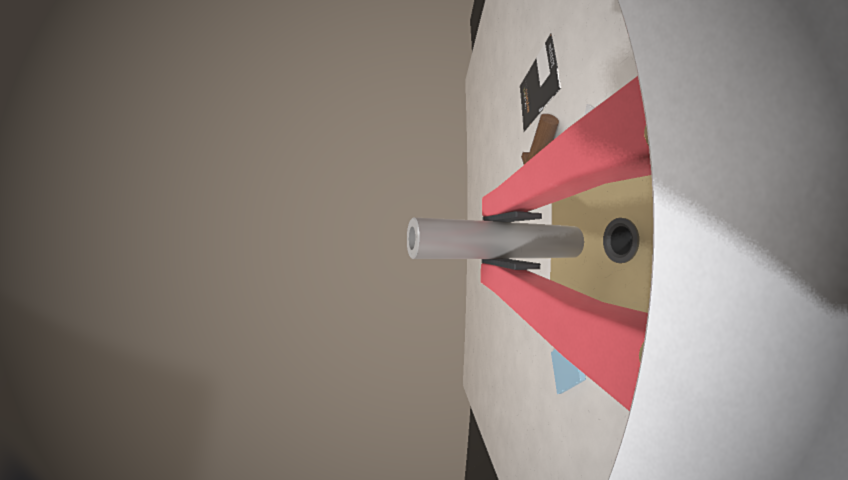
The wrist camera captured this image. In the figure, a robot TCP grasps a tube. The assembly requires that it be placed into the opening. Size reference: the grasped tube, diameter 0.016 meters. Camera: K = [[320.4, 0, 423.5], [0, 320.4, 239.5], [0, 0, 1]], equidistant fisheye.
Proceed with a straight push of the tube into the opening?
No. Shift the tube 1.6 mm up in the image and 1.9 mm closer to the camera. Then slide it straight in.
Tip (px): [573, 241]
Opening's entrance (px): [619, 240]
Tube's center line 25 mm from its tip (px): [535, 241]
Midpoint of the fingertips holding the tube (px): [492, 240]
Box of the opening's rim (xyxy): [608, 225, 630, 254]
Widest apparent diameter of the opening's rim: 29 px
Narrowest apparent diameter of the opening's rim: 22 px
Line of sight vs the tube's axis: 45 degrees
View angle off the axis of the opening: 37 degrees
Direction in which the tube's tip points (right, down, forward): [0.95, 0.02, 0.32]
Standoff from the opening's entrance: 37.7 mm
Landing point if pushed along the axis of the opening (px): [616, 243]
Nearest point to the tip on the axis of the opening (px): [575, 238]
